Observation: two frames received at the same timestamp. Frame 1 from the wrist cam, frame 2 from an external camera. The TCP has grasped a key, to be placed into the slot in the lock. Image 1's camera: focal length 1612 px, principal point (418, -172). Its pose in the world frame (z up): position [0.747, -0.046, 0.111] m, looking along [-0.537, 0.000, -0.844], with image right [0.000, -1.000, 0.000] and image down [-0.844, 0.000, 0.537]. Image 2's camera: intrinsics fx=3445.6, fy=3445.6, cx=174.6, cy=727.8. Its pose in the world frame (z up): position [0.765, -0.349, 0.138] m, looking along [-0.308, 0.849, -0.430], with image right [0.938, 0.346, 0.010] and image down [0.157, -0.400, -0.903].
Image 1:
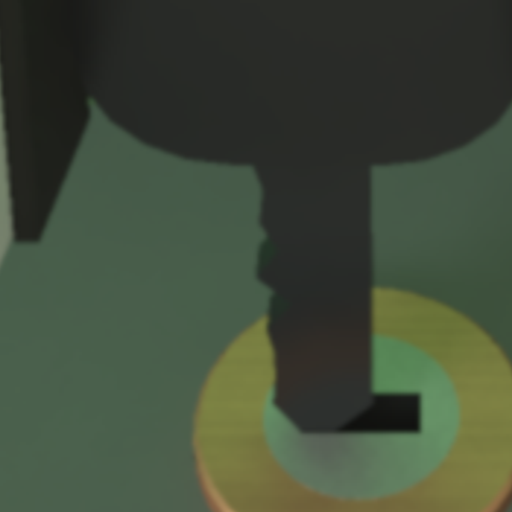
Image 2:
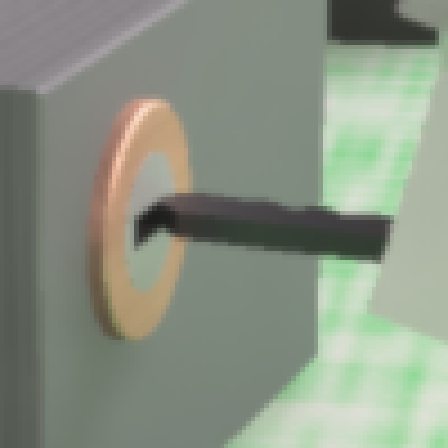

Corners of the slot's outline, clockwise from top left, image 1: (303, 393), (421, 393), (421, 433), (300, 433)
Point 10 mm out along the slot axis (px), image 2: (246, 233)
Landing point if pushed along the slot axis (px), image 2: (161, 210)
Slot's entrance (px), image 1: (361, 412)
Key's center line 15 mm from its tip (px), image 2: (306, 228)
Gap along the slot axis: 0.2 mm
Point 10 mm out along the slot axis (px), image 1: (358, 317)
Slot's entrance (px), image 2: (150, 222)
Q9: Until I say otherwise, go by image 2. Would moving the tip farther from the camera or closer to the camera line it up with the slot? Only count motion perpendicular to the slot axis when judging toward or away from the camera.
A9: Closer
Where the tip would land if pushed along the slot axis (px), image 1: (317, 416)
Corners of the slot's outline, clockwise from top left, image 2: (135, 217), (165, 193), (165, 226), (134, 250)
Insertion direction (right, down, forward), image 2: [-0.94, -0.16, 0.31]
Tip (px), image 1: (317, 415)
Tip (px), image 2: (162, 210)
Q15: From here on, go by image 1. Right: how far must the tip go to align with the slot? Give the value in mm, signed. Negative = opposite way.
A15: 3.1
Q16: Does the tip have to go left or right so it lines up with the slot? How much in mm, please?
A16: 3.1 mm right
